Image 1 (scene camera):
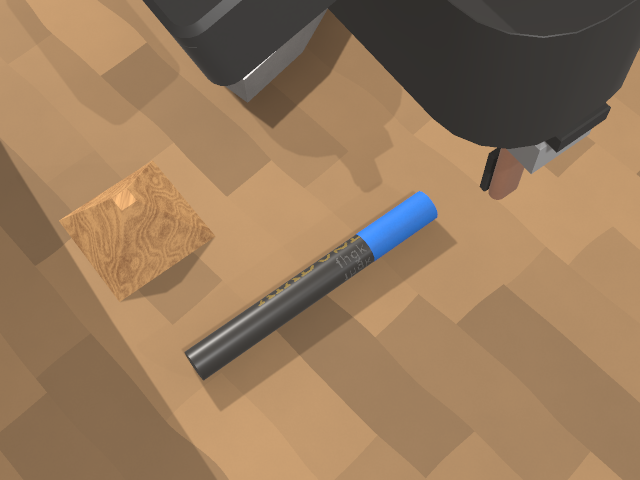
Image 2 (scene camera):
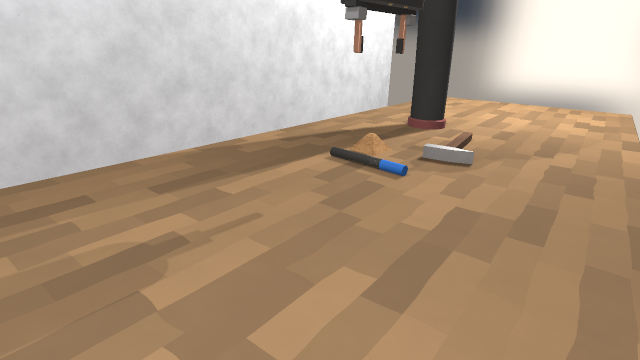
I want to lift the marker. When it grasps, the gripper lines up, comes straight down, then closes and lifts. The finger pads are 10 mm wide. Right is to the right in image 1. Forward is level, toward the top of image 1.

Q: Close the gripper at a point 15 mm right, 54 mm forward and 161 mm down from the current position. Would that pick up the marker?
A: Yes.
